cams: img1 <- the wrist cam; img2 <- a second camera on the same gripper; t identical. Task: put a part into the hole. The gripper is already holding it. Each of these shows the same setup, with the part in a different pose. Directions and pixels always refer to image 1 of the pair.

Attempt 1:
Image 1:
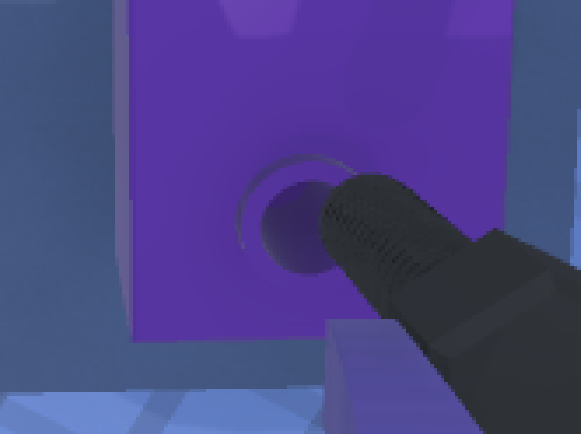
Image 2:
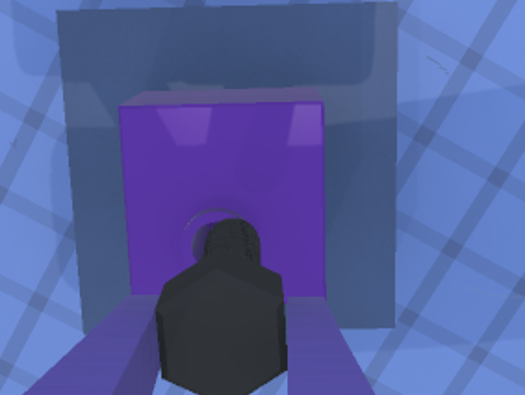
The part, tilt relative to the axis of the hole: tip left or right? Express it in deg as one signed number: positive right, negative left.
-2

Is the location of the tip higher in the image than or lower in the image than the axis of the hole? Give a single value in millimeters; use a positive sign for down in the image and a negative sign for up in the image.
-3.8
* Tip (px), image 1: (368, 220)

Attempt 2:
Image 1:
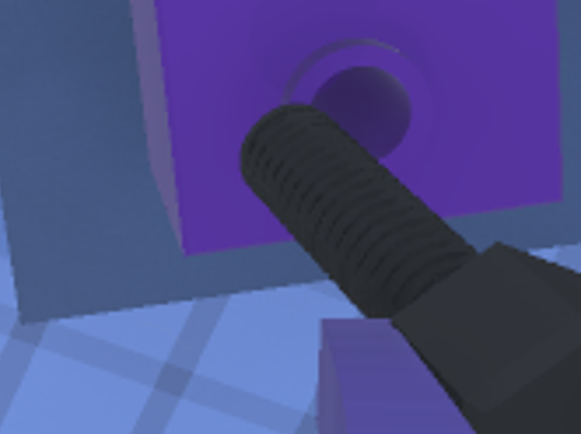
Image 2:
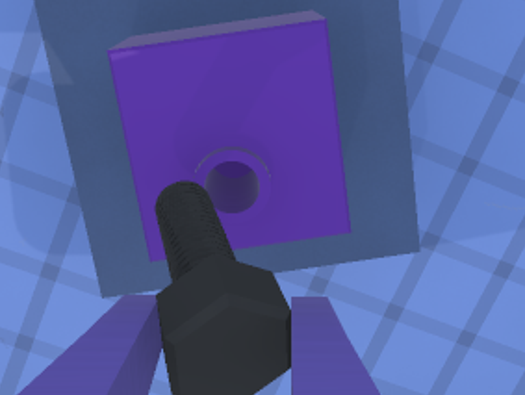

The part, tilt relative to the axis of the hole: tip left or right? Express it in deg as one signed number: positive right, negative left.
-14

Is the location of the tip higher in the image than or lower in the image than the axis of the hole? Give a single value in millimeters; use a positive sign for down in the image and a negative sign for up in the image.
+1.2
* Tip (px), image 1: (285, 148)
